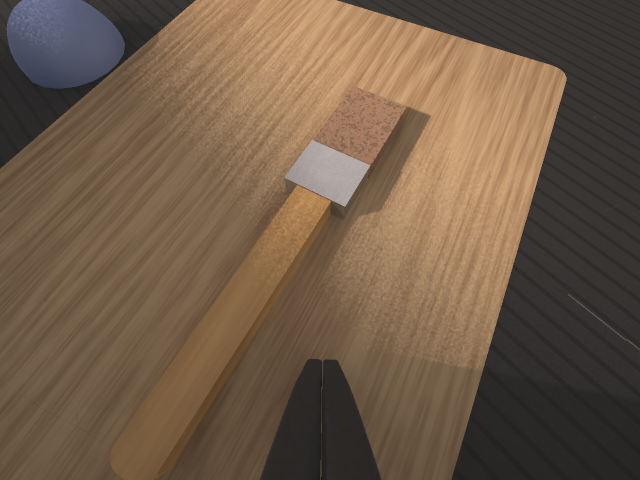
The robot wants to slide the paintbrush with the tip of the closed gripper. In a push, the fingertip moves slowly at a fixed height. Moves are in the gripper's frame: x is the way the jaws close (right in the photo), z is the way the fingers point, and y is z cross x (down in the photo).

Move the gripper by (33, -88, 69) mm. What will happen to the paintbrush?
It slides along with almost no turn.

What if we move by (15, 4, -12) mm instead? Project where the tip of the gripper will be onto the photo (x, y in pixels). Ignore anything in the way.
(365, 406)
